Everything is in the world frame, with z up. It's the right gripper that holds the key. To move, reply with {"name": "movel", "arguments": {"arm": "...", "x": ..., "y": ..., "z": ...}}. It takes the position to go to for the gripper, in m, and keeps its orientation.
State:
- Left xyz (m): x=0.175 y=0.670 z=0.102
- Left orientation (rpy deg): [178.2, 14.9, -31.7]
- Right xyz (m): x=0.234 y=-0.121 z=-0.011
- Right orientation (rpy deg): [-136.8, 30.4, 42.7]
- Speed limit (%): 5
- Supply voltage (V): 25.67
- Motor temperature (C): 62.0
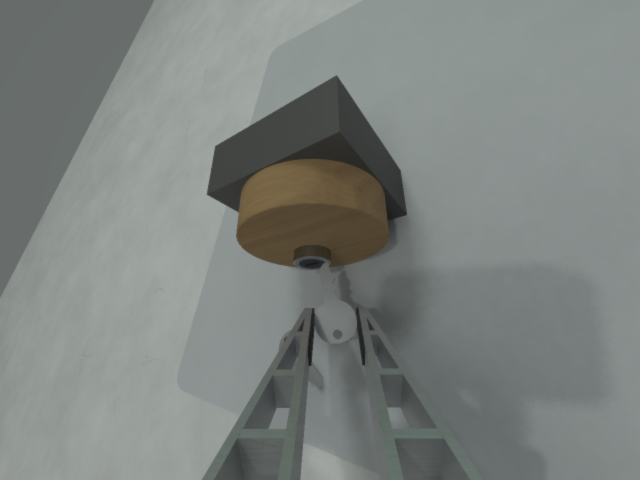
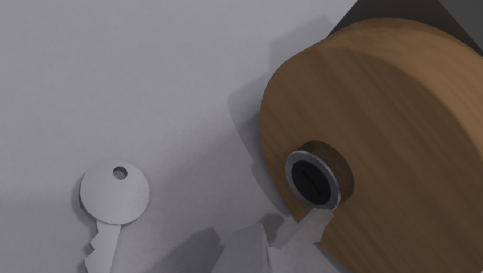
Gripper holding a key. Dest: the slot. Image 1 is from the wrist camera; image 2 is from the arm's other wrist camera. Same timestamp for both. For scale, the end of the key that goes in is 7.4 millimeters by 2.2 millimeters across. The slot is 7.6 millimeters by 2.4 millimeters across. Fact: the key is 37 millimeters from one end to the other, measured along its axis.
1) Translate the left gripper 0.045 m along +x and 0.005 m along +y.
{"name": "movel", "arguments": {"arm": "left", "x": 0.220, "y": 0.675, "z": 0.102}}
